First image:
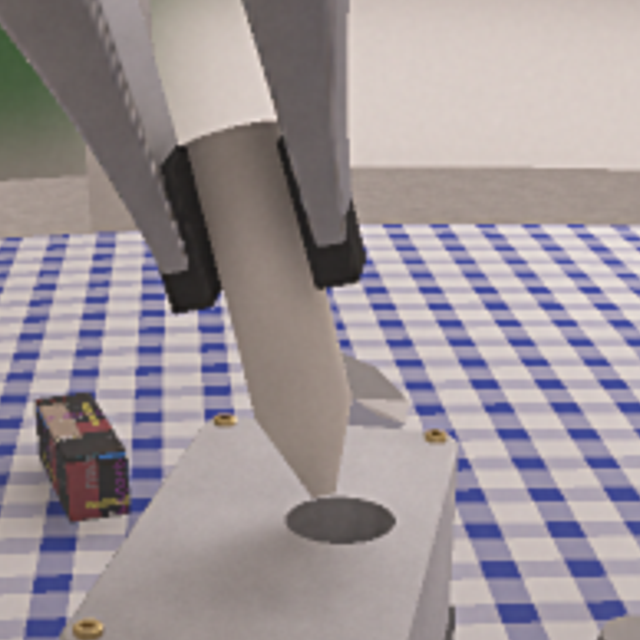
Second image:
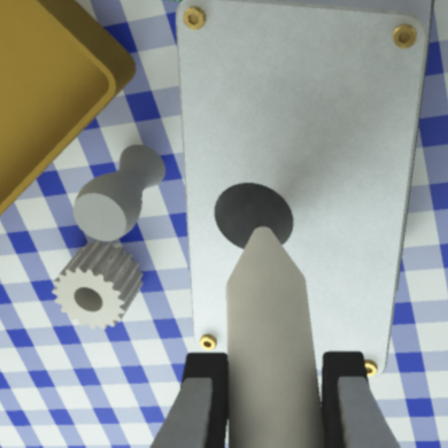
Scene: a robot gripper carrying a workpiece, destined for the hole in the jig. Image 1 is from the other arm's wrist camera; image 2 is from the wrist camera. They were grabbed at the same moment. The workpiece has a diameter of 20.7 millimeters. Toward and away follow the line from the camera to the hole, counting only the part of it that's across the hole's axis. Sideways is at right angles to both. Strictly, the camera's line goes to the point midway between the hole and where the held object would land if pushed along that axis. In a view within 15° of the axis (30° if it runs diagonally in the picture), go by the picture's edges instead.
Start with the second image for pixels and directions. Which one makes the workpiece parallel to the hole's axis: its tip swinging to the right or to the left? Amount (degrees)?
20° right
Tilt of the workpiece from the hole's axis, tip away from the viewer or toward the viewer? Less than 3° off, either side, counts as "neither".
Toward
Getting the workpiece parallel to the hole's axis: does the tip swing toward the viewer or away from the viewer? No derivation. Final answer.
Away
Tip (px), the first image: [323, 494]
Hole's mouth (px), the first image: [340, 519]
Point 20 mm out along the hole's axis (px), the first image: [341, 430]
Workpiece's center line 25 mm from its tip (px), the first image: [296, 378]
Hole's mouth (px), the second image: [253, 218]
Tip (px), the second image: [262, 233]
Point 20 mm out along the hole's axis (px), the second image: [234, 259]
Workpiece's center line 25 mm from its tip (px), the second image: [267, 307]
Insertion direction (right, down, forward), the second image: [0.19, -0.47, 0.86]
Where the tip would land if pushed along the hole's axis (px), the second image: [266, 223]
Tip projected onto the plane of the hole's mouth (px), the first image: [323, 515]
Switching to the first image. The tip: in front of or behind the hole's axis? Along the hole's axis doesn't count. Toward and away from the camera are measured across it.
Behind
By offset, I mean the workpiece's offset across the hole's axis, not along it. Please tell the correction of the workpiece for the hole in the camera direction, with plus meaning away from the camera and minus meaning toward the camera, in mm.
-1.8 mm
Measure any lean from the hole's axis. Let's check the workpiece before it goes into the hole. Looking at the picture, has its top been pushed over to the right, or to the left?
Left
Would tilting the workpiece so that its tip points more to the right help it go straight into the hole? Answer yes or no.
no
